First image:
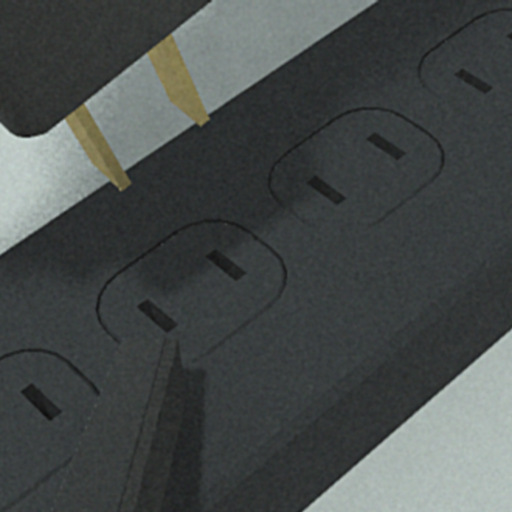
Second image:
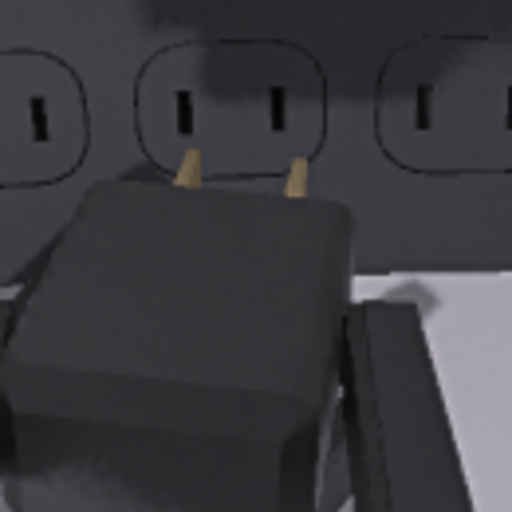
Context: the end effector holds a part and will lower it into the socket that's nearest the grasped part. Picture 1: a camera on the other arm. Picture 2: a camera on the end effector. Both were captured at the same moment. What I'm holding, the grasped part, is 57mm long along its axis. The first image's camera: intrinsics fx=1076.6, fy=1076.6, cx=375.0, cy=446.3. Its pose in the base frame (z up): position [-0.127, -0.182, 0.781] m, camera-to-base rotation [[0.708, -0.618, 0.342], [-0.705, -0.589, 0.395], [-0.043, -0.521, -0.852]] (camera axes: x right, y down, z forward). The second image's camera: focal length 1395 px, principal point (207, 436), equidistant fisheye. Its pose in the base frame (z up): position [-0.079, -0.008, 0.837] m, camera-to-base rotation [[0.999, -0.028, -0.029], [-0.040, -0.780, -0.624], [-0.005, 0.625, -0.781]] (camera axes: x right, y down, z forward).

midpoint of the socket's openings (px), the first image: (192, 289)
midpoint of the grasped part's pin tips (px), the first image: (152, 143)
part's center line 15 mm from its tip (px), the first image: (105, 55)
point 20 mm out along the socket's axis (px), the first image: (162, 187)
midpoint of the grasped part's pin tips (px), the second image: (247, 175)
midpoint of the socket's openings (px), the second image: (231, 111)
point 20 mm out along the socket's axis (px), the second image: (232, 179)
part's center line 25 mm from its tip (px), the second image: (210, 287)
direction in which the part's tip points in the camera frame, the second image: [0.18, -0.62, 0.76]
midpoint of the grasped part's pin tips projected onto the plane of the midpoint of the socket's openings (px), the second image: (244, 92)
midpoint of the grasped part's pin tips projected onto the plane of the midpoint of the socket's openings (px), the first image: (189, 272)

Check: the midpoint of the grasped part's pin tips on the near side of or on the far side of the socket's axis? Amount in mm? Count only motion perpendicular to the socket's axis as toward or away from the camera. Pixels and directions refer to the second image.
2.8 mm to the near side

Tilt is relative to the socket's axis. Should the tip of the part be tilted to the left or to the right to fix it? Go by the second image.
The tip should be tilted to the left.

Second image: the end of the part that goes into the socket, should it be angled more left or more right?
left

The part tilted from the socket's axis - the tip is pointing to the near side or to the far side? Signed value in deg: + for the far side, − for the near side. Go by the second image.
0

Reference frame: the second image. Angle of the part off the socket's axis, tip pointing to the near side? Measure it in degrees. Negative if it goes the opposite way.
0
